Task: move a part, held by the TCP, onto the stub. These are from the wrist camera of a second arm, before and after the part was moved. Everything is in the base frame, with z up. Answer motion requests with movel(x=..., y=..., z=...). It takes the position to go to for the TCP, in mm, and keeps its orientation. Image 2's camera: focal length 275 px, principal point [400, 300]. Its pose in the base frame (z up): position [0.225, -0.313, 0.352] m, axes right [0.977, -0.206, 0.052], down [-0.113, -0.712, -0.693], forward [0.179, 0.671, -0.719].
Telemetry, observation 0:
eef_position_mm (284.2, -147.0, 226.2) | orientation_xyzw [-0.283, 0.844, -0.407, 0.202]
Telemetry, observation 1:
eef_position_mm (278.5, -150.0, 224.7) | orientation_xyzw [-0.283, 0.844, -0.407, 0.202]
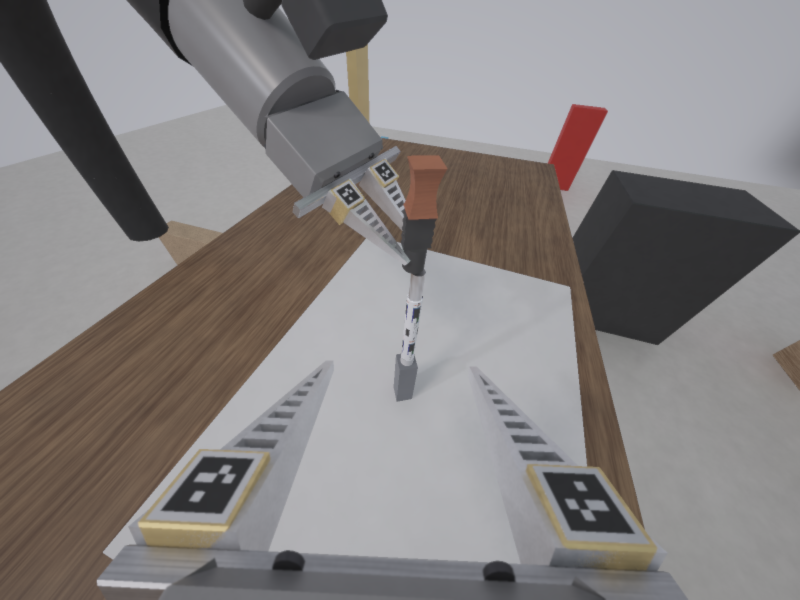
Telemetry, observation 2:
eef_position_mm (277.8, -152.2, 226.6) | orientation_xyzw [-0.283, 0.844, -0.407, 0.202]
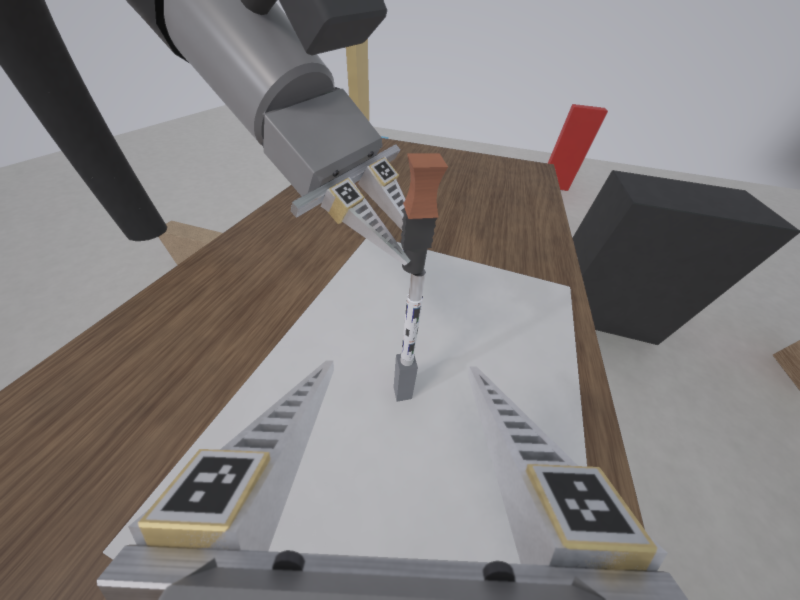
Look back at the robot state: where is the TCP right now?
(277.8, -152.2, 226.6)
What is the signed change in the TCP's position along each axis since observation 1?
(-0.7, -2.2, 1.9)
